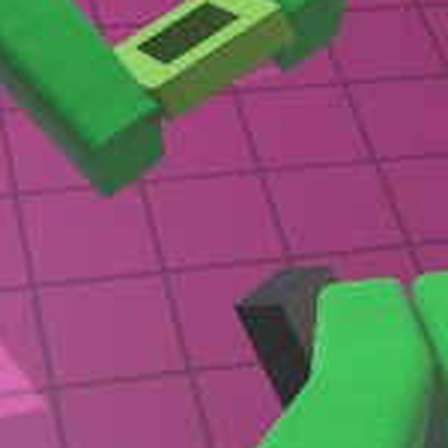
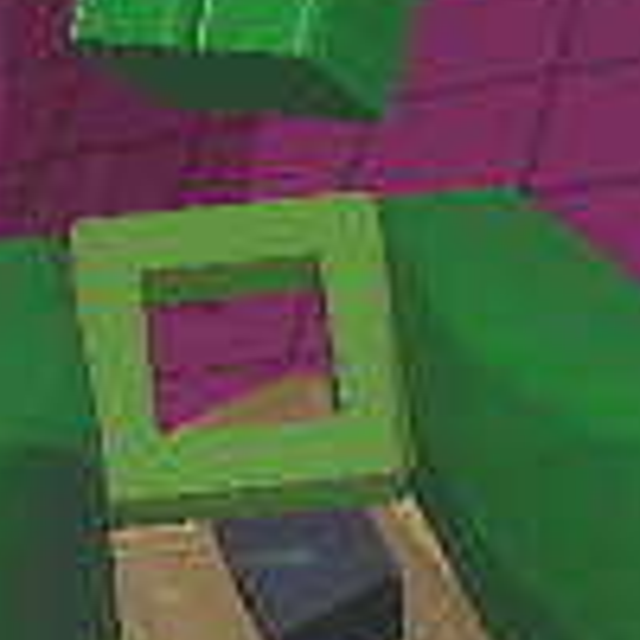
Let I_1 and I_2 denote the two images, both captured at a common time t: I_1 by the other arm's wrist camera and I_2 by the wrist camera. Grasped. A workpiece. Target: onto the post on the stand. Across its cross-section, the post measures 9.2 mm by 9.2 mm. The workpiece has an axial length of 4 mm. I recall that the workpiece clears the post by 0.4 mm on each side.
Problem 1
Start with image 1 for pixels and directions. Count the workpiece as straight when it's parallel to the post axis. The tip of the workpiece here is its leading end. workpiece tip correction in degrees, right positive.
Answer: -2
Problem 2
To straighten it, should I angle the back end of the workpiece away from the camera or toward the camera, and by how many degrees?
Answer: Away from the camera, 12 degrees
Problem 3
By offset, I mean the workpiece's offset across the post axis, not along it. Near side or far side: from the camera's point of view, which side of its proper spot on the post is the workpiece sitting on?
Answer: Near side
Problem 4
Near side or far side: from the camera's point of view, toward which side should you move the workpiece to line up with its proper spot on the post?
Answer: Far side
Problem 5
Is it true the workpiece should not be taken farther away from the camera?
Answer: No
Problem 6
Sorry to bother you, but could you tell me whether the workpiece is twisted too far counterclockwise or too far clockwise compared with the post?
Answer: Clockwise
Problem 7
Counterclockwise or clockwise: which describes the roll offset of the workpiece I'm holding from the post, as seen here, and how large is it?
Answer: Clockwise, 22°.
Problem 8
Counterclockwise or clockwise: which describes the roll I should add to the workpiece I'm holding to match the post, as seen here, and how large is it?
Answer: Counterclockwise, 22°.
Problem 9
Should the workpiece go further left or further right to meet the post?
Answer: left
